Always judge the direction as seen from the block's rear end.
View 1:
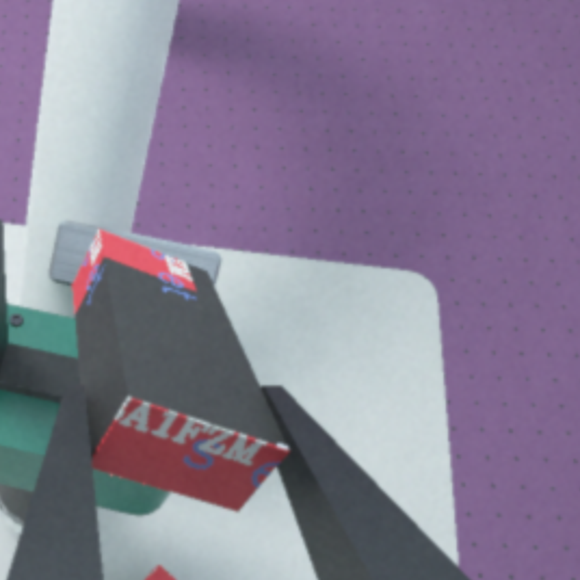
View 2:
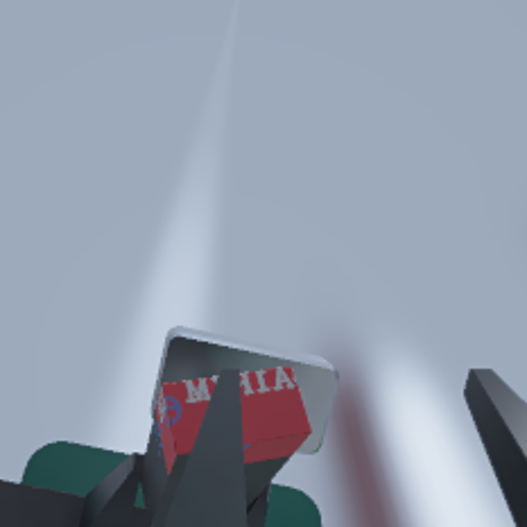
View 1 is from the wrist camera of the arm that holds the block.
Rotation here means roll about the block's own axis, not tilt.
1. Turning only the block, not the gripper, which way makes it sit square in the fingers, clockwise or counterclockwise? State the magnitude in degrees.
22° counterclockwise
